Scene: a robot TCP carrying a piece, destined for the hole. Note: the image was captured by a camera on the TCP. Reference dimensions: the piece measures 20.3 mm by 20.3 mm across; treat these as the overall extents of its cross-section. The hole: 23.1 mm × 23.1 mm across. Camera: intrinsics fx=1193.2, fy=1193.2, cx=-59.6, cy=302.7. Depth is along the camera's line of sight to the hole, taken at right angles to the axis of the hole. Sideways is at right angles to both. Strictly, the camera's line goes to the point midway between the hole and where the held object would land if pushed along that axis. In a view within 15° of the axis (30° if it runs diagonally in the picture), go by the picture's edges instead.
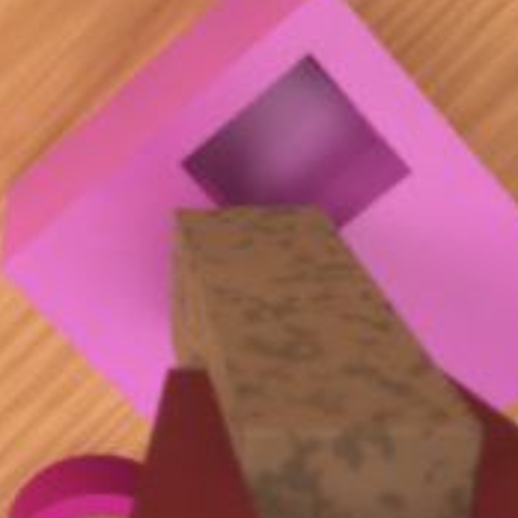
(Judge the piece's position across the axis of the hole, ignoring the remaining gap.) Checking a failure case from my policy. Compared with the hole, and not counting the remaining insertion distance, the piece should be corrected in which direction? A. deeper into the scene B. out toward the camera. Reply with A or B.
B
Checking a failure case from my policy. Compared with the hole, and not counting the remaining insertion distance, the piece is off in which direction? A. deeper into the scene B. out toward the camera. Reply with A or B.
A
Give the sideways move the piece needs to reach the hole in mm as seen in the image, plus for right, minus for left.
+14 mm
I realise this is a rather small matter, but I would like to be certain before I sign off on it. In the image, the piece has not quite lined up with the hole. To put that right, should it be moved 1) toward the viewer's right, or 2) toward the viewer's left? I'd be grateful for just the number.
1
